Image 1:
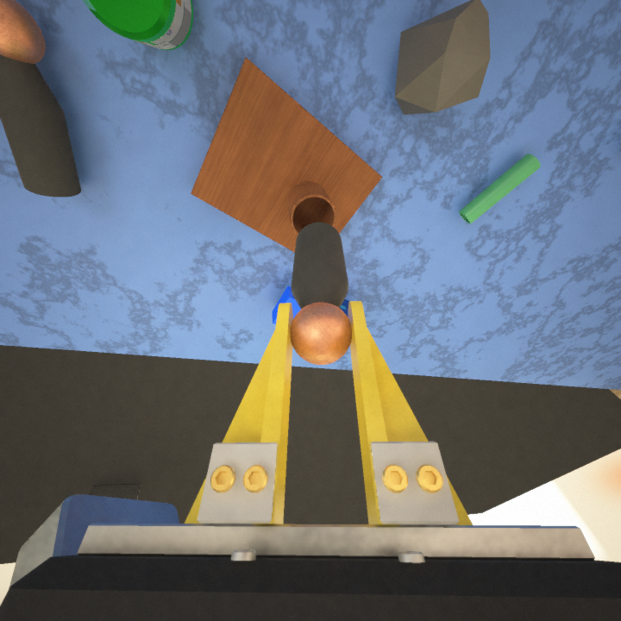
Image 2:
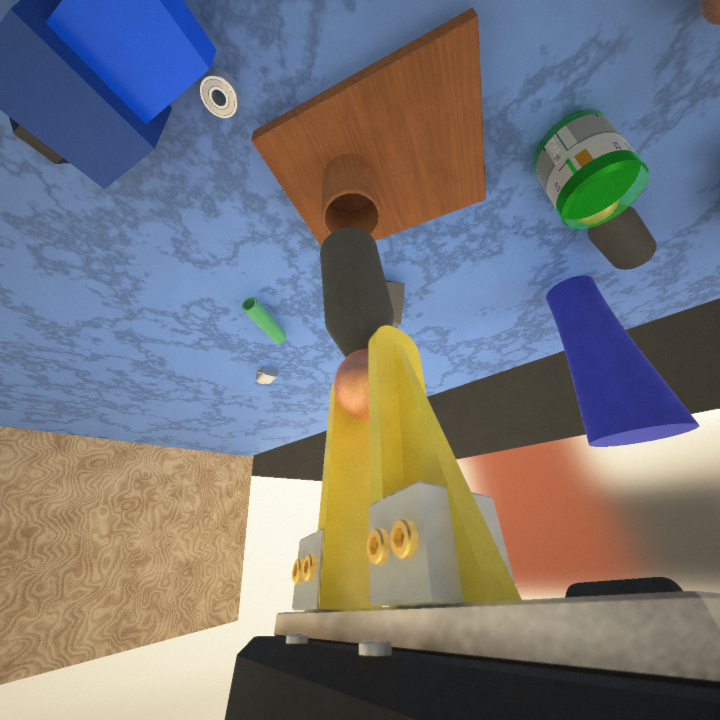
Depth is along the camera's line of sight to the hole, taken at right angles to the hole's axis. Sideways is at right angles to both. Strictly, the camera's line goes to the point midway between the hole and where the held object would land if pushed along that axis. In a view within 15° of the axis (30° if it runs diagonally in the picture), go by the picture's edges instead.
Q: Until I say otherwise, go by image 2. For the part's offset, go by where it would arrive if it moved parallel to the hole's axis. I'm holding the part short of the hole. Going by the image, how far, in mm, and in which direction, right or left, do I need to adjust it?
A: 2.6 mm, right
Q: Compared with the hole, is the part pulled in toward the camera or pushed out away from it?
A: Pulled in
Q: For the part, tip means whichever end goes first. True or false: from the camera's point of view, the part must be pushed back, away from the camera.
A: True
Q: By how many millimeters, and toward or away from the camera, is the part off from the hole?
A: 3.2 mm toward the camera.
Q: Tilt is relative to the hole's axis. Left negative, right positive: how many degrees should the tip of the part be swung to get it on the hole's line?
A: 3°
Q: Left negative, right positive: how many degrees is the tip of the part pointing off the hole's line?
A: -3°
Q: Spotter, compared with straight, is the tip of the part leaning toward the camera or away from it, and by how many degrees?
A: Away from the camera, 8°
